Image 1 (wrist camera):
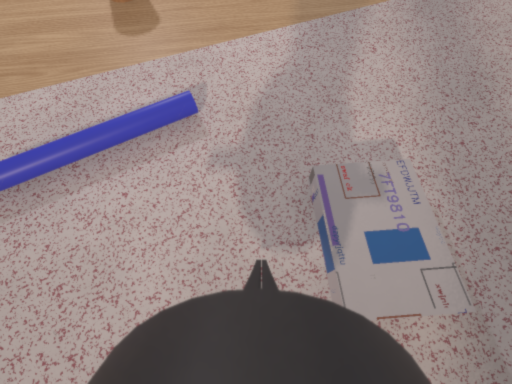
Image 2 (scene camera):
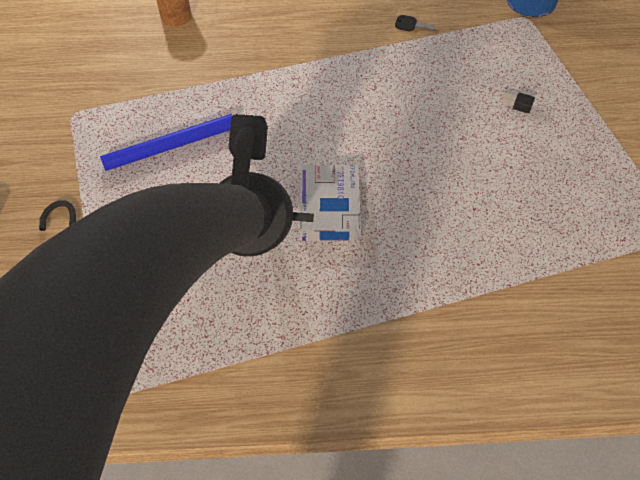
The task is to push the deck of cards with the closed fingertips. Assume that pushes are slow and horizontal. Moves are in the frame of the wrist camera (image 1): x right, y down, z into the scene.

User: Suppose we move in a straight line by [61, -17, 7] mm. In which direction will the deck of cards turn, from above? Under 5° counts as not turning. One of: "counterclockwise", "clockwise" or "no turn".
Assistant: no turn

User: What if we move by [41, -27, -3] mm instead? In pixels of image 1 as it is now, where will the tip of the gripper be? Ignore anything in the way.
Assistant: [337, 217]

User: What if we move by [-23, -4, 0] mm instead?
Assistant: [218, 258]
